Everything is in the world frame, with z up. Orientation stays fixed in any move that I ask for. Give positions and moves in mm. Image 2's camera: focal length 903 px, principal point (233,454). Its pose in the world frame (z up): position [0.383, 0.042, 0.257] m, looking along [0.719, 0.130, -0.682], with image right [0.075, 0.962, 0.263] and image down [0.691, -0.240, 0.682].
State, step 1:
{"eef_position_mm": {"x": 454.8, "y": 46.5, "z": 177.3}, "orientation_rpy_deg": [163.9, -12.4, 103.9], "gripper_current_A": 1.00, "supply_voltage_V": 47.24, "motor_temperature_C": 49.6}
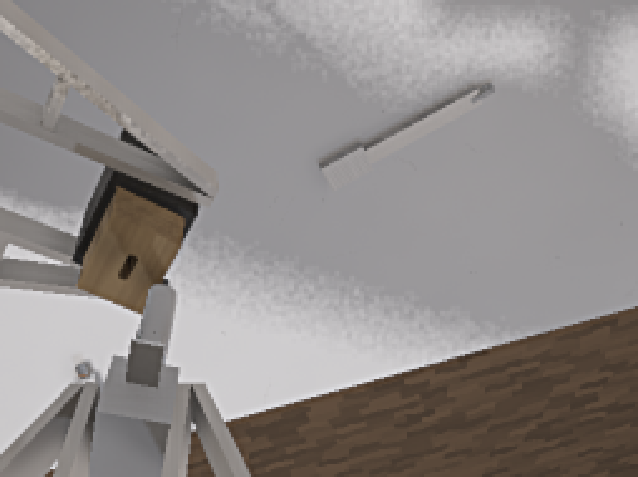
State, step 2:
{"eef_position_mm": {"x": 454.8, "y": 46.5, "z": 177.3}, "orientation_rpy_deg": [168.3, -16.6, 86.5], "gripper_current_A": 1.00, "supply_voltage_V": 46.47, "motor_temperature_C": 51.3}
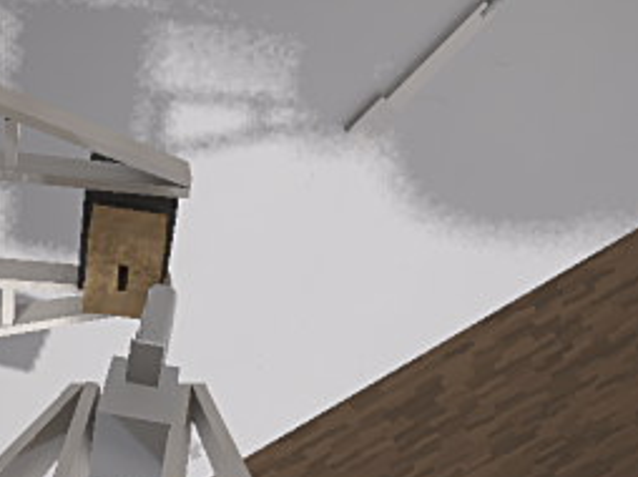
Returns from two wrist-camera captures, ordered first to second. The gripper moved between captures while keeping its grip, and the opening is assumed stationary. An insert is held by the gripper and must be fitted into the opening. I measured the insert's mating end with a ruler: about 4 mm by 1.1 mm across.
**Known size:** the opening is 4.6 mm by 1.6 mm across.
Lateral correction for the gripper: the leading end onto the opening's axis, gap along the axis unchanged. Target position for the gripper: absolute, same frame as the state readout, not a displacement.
{"x": 452.3, "y": 40.8, "z": 175.9}
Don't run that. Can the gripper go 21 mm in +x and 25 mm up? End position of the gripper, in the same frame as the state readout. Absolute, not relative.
{"x": 475.8, "y": 46.5, "z": 202.3}
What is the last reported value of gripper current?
1.00 A
